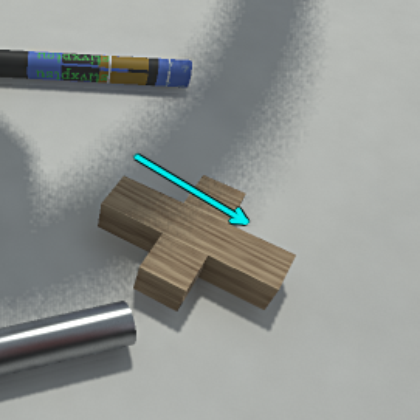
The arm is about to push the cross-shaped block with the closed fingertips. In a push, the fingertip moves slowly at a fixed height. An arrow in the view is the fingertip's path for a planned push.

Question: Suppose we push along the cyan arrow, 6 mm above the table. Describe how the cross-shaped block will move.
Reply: It slides, and turns clockwise by about 40° (seen from above).
